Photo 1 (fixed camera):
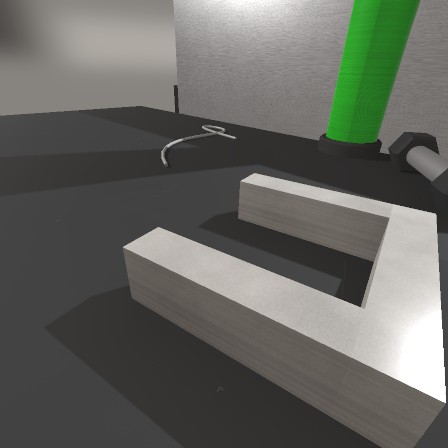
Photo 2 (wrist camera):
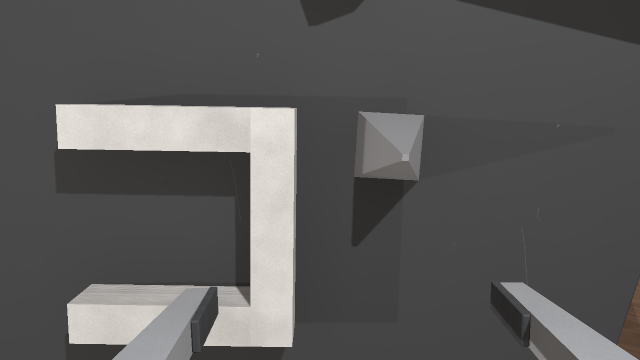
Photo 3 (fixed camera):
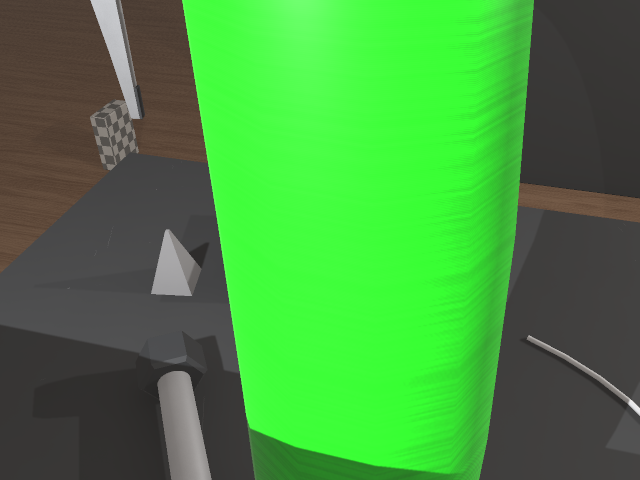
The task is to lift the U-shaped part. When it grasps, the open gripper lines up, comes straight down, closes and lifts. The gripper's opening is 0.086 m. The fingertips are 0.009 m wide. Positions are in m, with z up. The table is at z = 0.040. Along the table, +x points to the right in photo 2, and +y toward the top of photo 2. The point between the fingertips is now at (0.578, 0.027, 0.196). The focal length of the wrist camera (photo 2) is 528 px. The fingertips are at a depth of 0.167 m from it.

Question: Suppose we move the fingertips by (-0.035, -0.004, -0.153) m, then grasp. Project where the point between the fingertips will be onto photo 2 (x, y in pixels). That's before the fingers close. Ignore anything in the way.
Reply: (280, 209)

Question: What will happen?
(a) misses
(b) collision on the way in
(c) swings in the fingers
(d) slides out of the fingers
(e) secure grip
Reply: e
